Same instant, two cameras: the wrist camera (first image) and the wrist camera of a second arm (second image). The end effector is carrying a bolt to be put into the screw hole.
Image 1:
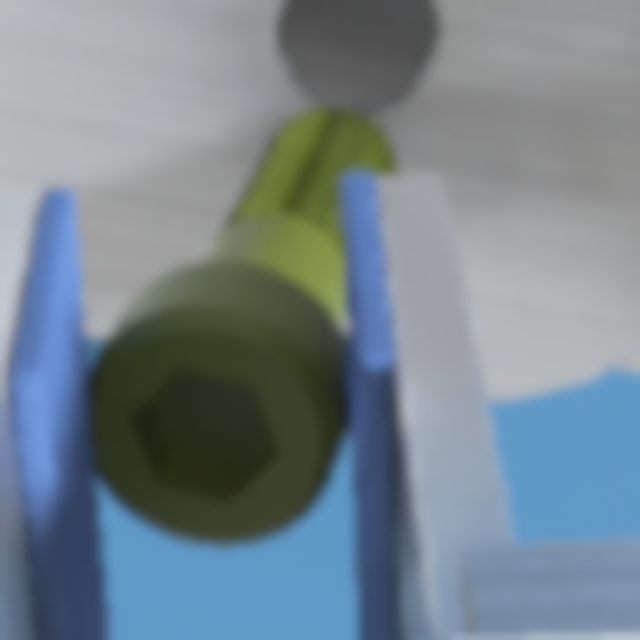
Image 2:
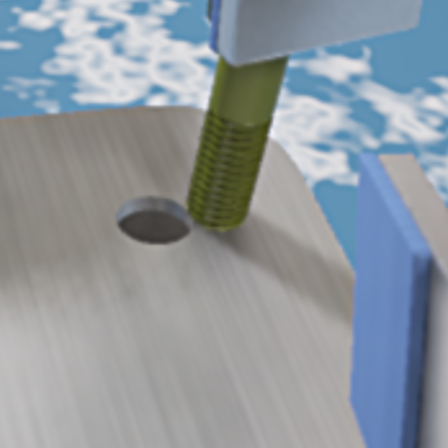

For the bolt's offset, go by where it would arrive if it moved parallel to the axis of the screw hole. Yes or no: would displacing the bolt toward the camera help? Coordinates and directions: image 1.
Yes
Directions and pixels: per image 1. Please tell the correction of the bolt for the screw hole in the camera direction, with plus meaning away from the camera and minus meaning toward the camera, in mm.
-7.7 mm
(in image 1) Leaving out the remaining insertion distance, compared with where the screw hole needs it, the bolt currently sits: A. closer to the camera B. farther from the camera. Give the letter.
B
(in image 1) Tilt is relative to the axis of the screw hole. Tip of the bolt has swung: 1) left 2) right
2
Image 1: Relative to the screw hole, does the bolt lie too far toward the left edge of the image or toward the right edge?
It lies too far toward the left edge.
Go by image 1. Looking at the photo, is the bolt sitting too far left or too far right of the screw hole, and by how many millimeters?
Too far left, 1.3 mm
